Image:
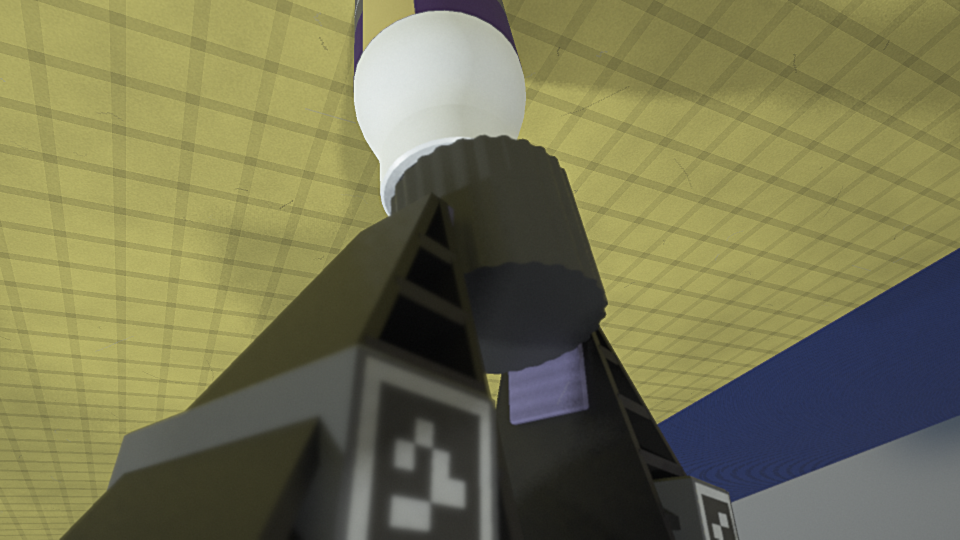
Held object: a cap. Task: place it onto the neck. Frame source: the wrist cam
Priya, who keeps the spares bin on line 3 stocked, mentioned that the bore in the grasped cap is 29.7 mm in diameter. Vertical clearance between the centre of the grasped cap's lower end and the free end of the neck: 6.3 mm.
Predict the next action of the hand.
Shift the cap 0.49 cm left and 0.27 cm farther from the camera. Then slide it straight on.
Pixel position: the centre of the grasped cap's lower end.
(480, 206)
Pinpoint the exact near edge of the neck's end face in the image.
(444, 143)
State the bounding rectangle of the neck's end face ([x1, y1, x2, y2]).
[383, 141, 522, 240]
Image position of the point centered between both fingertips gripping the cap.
(484, 270)
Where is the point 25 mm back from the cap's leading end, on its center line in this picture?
(501, 317)
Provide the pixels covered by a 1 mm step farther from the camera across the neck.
3.5
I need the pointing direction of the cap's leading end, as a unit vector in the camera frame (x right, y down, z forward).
[-0.12, -0.79, 0.60]
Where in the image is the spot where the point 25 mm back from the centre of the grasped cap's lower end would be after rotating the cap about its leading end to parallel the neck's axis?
(500, 317)
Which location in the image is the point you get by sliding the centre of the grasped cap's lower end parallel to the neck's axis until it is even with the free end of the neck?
(476, 182)
